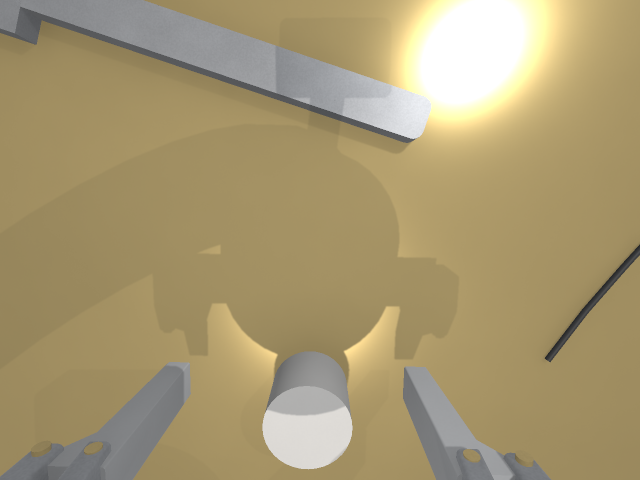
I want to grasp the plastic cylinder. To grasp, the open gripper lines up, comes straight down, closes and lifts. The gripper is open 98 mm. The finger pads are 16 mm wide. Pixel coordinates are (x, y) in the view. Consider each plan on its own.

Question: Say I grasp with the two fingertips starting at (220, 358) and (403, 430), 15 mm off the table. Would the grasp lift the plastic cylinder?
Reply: Yes

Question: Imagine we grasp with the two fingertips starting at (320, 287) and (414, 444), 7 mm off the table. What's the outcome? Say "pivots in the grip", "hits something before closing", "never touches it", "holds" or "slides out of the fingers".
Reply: never touches it

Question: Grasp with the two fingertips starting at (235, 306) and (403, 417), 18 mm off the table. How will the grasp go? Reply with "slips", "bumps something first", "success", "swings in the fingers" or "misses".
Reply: slips

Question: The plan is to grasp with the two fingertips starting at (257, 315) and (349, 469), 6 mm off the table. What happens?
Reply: It's held firmly, and lifts cleanly.

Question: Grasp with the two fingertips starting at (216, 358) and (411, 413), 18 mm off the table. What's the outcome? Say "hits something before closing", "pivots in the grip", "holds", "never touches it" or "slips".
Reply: holds

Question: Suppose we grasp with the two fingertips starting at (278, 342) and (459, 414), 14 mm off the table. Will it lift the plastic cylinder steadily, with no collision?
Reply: No.

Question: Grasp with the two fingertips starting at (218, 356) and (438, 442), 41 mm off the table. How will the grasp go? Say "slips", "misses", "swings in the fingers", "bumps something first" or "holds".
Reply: misses

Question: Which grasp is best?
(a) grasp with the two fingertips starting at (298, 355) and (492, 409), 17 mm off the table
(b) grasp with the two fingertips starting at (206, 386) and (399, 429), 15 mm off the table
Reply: (b)

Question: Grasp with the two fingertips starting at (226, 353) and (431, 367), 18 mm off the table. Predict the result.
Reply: A finger catches its edge, and pushes it aside.
